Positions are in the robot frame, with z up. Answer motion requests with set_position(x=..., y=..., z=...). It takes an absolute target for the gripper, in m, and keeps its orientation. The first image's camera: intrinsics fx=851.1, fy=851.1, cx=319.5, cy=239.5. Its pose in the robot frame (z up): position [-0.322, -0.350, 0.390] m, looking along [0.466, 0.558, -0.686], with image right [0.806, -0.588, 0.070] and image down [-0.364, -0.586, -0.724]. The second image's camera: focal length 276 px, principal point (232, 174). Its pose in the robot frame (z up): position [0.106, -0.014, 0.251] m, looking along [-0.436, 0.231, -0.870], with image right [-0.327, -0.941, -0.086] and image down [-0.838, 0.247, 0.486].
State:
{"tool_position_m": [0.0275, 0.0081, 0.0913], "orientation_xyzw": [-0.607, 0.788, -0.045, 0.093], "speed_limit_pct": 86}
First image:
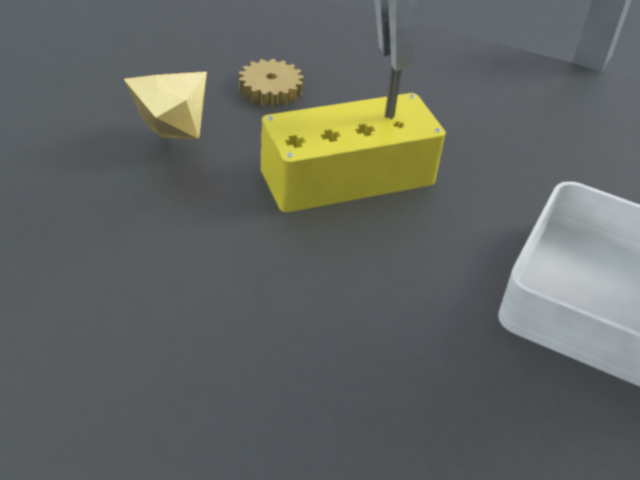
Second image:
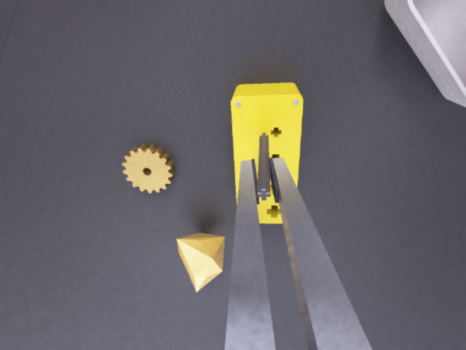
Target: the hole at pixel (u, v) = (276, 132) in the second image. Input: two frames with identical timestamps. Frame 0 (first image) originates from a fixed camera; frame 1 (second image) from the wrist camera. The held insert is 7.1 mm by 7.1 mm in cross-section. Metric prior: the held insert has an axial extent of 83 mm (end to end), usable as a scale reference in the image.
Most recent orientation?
[-0.607, 0.788, -0.045, 0.093]
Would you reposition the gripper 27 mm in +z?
set_position(x=0.0275, y=0.0081, z=0.1183)
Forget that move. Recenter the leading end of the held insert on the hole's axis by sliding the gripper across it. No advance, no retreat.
set_position(x=0.0280, y=-0.0018, z=0.0913)
